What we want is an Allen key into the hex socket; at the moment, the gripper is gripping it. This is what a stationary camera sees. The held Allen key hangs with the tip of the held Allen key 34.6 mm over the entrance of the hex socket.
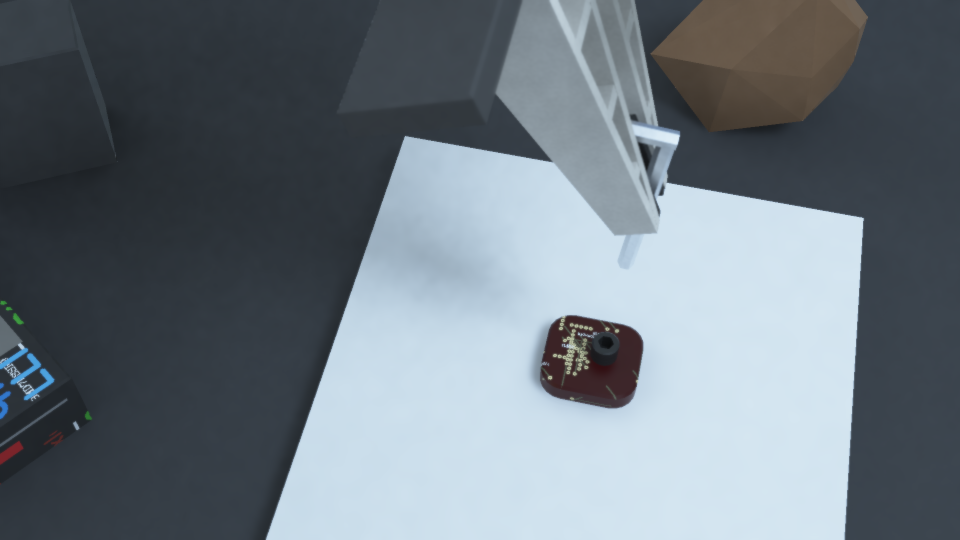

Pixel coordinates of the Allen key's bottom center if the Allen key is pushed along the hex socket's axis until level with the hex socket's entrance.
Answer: (610, 342)
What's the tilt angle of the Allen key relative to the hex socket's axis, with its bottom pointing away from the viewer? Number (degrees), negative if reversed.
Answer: 6
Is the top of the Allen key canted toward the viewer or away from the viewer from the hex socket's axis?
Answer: Toward
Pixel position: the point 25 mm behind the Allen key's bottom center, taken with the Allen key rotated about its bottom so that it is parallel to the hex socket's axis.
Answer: (637, 195)
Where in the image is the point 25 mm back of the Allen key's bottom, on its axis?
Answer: (644, 206)
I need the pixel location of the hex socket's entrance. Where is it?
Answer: (605, 342)
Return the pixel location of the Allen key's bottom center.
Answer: (625, 263)
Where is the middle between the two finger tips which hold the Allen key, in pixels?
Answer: (641, 205)
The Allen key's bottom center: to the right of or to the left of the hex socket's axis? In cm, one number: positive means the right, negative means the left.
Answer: 0.1
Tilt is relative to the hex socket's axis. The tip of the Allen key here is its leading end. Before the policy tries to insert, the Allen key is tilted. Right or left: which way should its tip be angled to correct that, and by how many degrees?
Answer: Right, 4 degrees
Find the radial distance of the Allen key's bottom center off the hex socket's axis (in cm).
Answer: 0.1
